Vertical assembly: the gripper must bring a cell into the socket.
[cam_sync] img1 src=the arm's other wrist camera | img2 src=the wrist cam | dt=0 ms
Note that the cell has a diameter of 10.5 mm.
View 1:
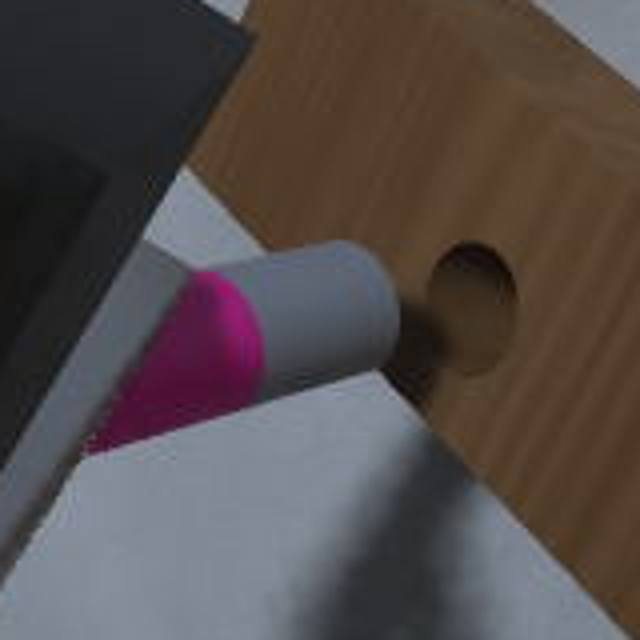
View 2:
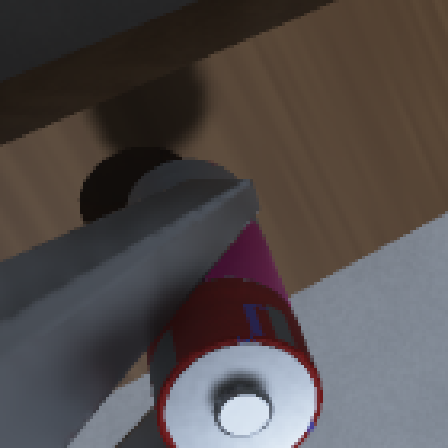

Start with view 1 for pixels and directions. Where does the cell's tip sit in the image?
(352, 306)
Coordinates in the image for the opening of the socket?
(470, 309)
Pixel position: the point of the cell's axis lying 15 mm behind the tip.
(189, 347)
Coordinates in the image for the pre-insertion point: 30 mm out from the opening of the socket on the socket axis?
(124, 314)
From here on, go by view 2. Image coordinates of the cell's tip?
(189, 210)
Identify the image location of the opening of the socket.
(142, 199)
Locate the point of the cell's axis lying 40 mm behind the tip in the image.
(236, 383)
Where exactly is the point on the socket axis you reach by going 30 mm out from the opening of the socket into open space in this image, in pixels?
(242, 312)
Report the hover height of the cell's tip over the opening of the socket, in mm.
9.6 mm
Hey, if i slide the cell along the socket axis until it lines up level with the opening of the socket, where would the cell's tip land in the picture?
(159, 179)
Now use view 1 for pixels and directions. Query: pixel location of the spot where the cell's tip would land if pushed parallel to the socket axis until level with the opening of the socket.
(449, 305)
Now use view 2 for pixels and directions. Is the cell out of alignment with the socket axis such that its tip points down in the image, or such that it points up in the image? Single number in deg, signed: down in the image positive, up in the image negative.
+4.0
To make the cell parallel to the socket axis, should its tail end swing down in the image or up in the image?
Down
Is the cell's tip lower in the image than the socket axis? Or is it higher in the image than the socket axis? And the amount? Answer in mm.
Higher, 1.6 mm
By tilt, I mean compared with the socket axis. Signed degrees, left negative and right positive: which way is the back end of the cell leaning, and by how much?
-10.8°
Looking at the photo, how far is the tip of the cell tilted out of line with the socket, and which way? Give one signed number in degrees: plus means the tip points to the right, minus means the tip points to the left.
10.8°
